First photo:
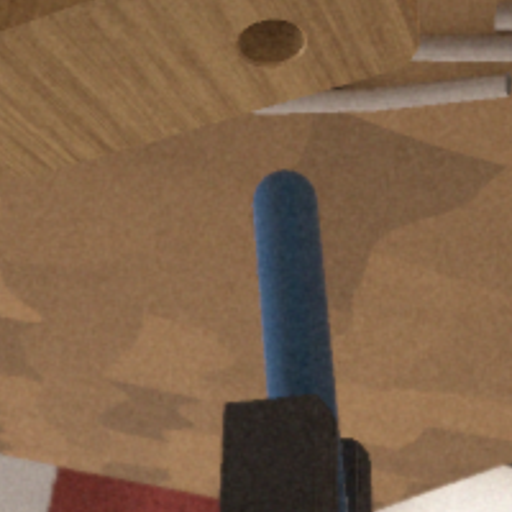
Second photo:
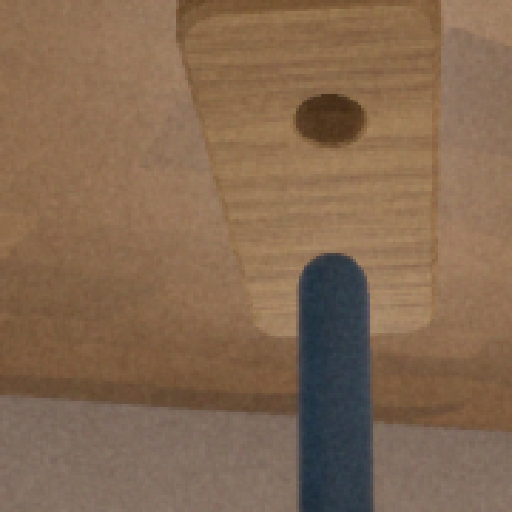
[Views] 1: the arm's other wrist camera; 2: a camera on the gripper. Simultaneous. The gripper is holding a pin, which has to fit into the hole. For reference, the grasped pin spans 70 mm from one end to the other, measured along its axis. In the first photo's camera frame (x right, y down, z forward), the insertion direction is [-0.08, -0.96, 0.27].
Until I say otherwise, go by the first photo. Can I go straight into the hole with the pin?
Yes. It's lined up and straight, so slide it straight in.
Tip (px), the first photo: (282, 174)
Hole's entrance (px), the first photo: (271, 44)
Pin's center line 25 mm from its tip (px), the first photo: (298, 351)
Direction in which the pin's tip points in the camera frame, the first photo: [-0.08, -0.96, 0.27]
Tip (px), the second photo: (332, 259)
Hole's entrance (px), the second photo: (329, 122)
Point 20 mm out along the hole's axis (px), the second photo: (331, 258)
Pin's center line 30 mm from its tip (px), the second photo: (336, 490)
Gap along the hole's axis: 20.1 mm
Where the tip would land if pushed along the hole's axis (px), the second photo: (331, 122)
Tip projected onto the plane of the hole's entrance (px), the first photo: (271, 45)

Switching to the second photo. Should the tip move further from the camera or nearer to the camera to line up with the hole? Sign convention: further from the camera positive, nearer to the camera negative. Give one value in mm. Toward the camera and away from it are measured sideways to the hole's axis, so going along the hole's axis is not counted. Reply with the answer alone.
0.0
